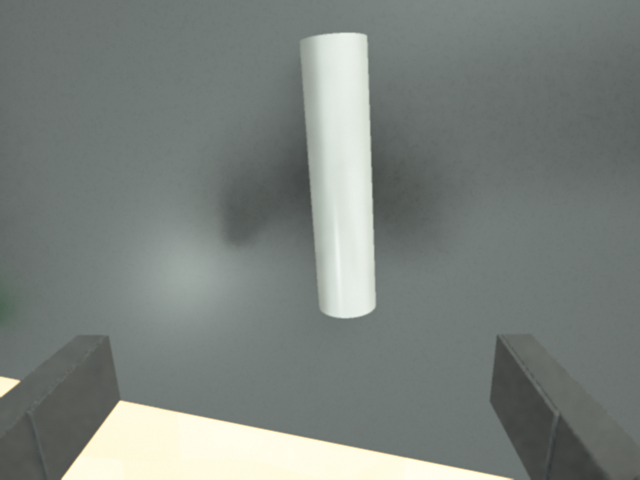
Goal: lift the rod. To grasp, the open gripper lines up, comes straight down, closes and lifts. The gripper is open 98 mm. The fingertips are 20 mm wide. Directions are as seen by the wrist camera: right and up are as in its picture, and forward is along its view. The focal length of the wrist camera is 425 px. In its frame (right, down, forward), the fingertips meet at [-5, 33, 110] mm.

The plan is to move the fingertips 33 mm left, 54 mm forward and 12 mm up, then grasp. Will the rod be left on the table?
Yes
